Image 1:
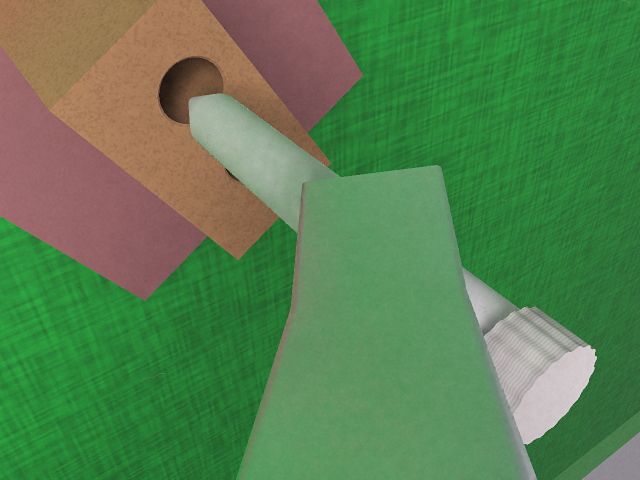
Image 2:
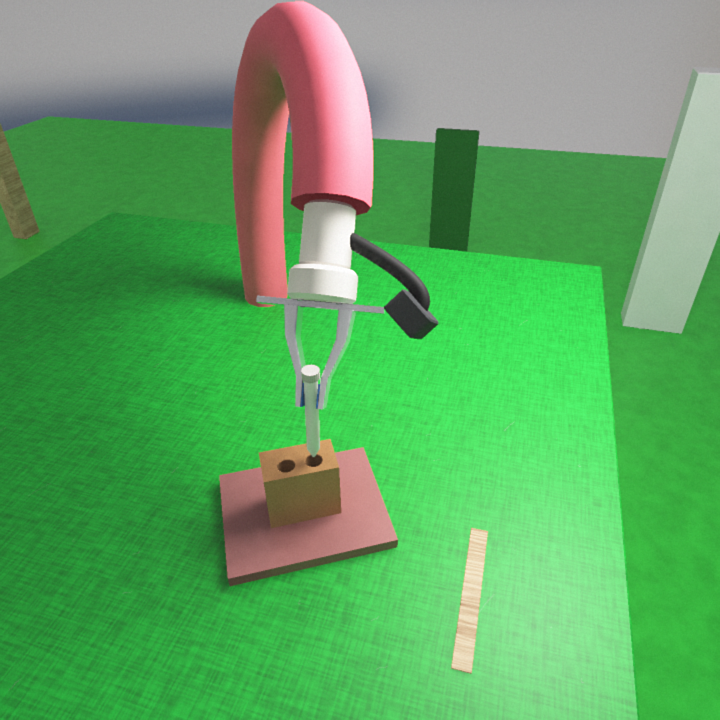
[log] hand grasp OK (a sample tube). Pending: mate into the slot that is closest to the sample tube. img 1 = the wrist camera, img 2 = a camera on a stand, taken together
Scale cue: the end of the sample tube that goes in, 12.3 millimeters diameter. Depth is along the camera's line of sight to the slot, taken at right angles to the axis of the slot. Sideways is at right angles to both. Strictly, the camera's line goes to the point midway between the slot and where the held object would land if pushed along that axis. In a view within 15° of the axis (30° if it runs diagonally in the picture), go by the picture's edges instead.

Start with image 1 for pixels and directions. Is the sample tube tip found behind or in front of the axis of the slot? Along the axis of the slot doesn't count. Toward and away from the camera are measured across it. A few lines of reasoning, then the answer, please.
Image 1: leading end at [194, 103], slot at [193, 92]
Image 2: leading end at [313, 455], slot at [313, 460]
Let g be the gap along the axis, d the offset away from image 1's camera, and s the offset downward in image 1
s ≈ 1.7 mm
In image 1 it looks 1.7 mm out along the axis: 0.55 g + 0.84 d - 0.01 s = 1.7
In image 2 it looks 4.2 mm out along the axis: 0.7 g - 0.15 d + 0.7 s = 4.2
Solving: g = 4.2 mm, d = -0.7 mm
Final answer: In front
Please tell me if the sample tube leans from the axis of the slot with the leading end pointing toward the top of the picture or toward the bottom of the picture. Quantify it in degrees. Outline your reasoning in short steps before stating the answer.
Leading end at [194, 103]
50 mm back along its center line: [316, 203]
If it were straight, that would be at [317, 210]
The difference has a component of 5.0 px toward the top of the picture
At about 5.71 px/mm, that's 5.0 / 5.71 = 0.9 mm
Its back end leans asin(0.9 / 50) = 1° that way, so its leading end points toward the bottom of the picture
Final answer: Down, 1°
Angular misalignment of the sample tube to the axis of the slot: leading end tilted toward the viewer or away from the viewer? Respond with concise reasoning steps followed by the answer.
If it were straight, the sample tube would be seen about 34° from end-on
It's seen about 32° from end-on
Its back end leans 34 - 32 = 2° toward the viewer, so its leading end points away from the viewer
Final answer: Away
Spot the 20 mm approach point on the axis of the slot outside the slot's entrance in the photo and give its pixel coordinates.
[234, 127]
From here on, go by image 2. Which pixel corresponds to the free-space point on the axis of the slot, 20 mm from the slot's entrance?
[312, 445]
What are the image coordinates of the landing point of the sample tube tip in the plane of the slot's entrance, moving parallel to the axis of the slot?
[313, 458]
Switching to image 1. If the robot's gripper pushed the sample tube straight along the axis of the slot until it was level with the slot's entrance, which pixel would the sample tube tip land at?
[186, 96]
